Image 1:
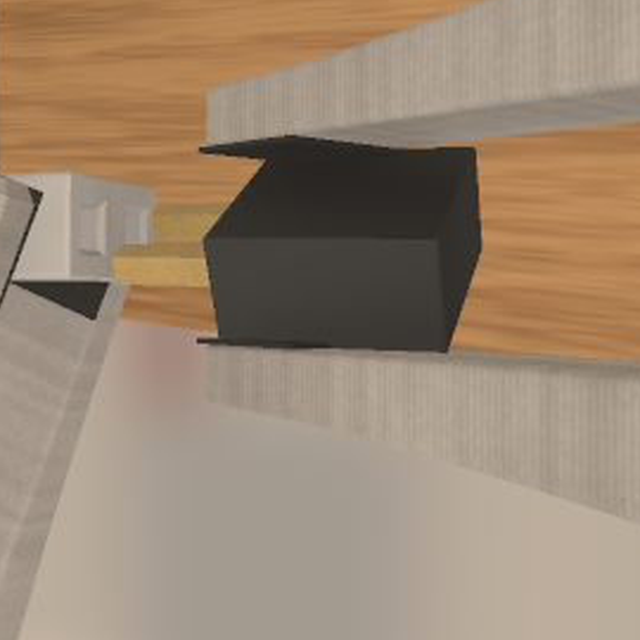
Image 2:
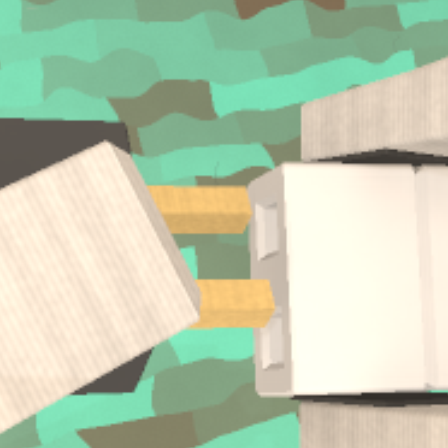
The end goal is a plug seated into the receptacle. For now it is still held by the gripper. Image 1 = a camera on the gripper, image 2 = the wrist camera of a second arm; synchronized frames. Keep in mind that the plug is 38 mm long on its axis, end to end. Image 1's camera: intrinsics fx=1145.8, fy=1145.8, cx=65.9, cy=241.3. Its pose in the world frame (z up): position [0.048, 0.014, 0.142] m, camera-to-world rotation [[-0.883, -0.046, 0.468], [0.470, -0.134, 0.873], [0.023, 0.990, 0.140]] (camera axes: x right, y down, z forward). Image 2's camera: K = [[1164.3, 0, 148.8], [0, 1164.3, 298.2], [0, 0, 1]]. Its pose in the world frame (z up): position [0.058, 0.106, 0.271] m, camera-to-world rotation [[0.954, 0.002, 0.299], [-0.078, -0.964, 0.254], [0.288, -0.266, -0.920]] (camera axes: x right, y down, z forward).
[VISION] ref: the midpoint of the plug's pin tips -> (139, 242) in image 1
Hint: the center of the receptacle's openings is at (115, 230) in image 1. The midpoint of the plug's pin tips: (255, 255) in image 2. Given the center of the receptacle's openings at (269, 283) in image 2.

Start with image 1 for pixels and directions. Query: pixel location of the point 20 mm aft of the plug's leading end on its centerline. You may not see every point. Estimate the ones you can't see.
(299, 243)

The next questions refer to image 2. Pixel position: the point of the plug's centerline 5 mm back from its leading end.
(210, 255)

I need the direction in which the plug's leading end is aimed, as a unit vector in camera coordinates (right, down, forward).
[0.96, -0.01, 0.26]

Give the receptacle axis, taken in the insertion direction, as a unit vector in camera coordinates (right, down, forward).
[0.97, -0.01, 0.25]

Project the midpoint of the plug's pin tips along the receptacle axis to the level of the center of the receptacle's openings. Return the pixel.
(272, 255)

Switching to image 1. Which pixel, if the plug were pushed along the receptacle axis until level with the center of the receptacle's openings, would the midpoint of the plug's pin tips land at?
(125, 242)

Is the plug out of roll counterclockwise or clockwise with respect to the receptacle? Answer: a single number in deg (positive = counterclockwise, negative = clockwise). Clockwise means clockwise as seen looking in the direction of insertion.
+28

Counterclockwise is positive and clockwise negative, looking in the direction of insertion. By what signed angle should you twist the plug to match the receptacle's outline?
-28°

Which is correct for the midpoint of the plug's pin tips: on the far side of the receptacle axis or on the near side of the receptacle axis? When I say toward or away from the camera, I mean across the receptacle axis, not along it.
far side

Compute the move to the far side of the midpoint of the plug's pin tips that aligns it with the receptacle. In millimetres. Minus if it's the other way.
-2.7

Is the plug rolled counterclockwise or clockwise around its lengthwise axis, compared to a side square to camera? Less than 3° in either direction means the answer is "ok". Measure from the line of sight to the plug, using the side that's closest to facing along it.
counterclockwise

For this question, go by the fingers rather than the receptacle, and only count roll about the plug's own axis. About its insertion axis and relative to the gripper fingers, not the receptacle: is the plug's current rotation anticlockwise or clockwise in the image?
anticlockwise

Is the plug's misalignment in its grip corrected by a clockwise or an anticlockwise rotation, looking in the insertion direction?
Clockwise

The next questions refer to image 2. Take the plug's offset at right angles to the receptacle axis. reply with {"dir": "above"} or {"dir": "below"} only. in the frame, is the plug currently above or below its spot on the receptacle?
{"dir": "above"}
